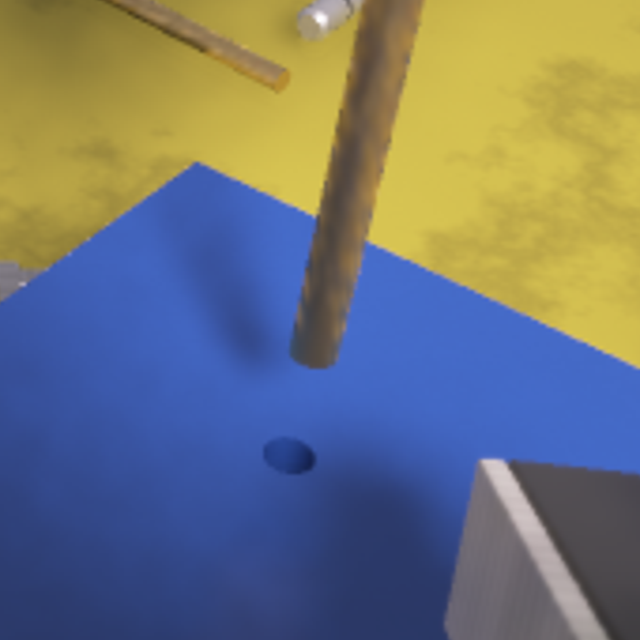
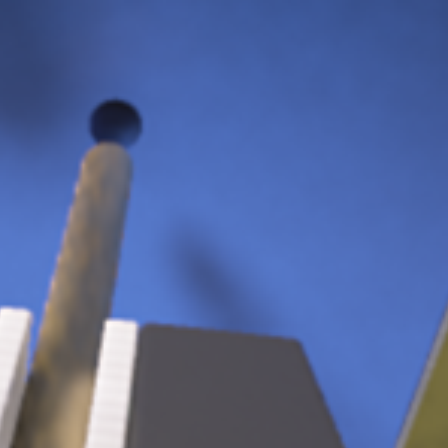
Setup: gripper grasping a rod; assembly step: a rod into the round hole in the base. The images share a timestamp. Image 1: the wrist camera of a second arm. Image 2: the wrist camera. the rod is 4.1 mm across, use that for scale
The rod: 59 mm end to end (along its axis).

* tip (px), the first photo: [313, 353]
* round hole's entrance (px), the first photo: [289, 455]
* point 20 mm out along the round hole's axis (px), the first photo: [330, 272]
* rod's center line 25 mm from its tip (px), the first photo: [373, 87]
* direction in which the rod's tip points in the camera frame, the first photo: [-0.06, 0.75, 0.66]
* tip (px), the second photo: [108, 168]
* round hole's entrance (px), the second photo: [115, 125]
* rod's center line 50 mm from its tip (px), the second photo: [56, 418]
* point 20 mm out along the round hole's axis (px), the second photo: [101, 191]
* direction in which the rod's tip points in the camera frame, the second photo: [0.05, -0.33, 0.94]
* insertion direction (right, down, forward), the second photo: [0.05, -0.33, 0.94]
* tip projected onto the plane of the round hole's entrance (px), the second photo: [115, 133]
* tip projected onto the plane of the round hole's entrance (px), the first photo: [291, 450]

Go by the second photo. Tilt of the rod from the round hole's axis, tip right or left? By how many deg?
0°

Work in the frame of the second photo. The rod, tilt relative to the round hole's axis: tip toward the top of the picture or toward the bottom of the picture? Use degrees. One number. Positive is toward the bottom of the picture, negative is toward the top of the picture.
0

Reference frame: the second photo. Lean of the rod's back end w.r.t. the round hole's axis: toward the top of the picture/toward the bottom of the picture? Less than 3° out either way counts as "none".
none
